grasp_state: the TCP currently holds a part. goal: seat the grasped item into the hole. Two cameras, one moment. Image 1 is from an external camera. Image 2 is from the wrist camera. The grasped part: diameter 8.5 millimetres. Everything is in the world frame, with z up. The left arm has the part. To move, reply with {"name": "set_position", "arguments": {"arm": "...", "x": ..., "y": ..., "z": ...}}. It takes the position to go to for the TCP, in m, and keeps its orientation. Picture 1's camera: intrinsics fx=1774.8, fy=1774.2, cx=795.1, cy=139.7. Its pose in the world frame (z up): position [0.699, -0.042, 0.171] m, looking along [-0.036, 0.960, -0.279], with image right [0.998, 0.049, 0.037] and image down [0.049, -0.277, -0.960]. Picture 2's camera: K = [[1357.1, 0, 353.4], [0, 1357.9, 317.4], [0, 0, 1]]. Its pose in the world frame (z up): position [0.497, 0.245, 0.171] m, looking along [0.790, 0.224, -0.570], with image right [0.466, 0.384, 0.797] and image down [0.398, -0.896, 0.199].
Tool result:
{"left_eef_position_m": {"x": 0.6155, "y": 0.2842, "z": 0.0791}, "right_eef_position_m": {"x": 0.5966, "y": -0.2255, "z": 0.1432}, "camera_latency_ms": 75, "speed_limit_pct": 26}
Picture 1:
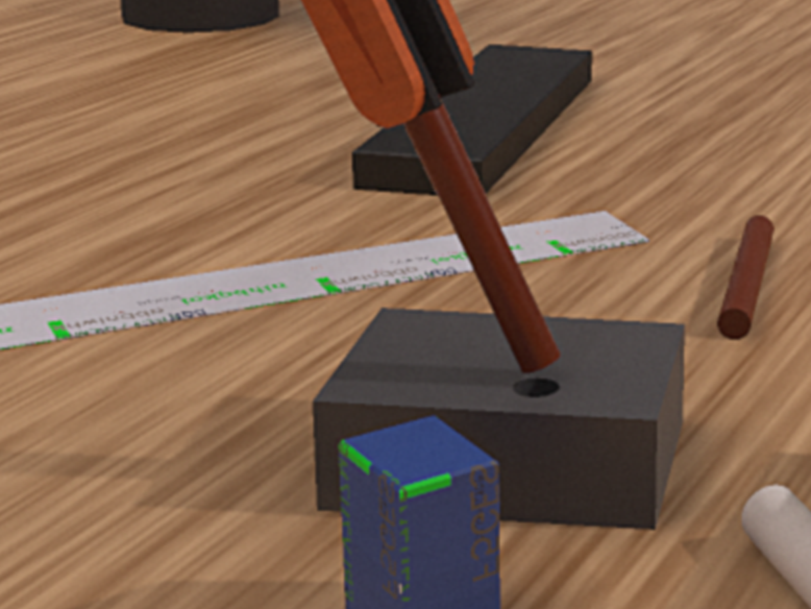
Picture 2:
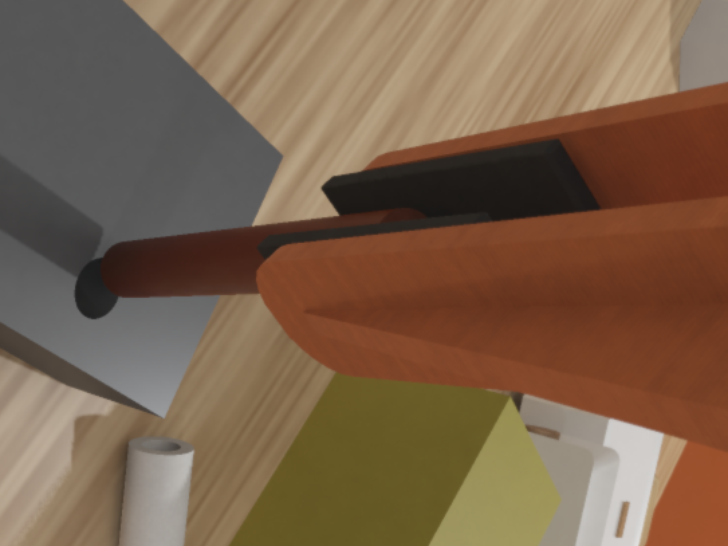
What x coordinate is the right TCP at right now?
0.5966 m
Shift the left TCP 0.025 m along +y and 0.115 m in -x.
{"name": "set_position", "arguments": {"arm": "left", "x": 0.5005, "y": 0.3092, "z": 0.0791}}
